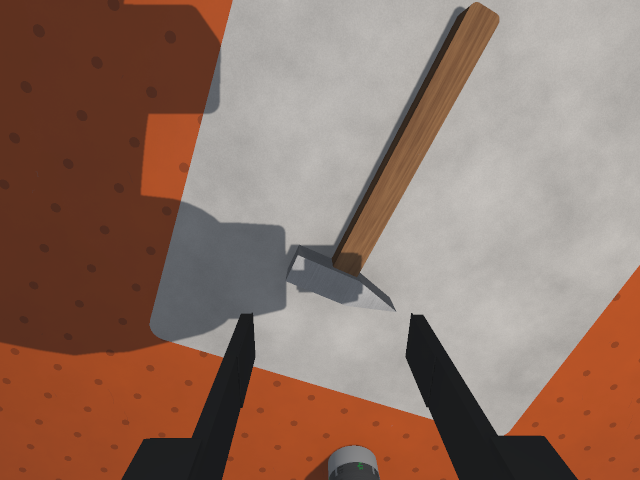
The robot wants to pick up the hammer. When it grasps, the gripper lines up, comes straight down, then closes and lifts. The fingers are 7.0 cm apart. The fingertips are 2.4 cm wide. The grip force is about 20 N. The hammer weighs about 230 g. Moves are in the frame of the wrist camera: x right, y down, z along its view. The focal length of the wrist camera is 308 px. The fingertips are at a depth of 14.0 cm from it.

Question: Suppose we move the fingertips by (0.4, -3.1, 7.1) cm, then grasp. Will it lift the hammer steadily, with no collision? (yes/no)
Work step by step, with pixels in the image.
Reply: Open fingertips: (282, 257) and (384, 258)
Their height above the table: 0.9 cm
Way in: clear.
The fingers overlap it by 1.1 cm from their tips.
Width at the pads: 5.7 cm
Once gripped, the pads press on it about 15° from head-on.
Weight: about 230 g
Center of mass: (341, 266), 0.9 cm horizontally from the middle of where it's gripped
The pads can hold that.
Answer: yes

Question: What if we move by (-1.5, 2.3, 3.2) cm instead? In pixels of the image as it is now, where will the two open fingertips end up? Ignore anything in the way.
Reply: (239, 357) and (364, 357)

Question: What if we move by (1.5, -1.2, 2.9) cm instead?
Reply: (293, 296) and (420, 297)

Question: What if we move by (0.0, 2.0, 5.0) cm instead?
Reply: (271, 343) and (385, 343)

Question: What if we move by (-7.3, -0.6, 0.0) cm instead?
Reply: (92, 322) and (248, 323)

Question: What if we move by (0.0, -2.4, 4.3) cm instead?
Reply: (270, 272) and (387, 273)

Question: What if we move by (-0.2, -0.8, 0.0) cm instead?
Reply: (249, 317) and (403, 317)

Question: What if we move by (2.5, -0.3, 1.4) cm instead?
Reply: (309, 321) and (449, 321)

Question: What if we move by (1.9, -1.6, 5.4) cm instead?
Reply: (302, 283) and (412, 284)
